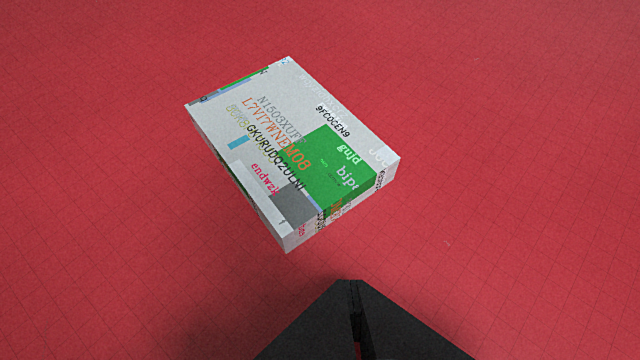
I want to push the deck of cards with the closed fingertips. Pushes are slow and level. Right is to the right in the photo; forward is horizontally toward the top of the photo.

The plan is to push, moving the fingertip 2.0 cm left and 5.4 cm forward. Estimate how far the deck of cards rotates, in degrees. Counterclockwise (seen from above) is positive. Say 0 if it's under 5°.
0

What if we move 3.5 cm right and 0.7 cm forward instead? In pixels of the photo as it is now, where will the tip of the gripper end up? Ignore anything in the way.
(435, 274)

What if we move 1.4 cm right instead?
(384, 292)
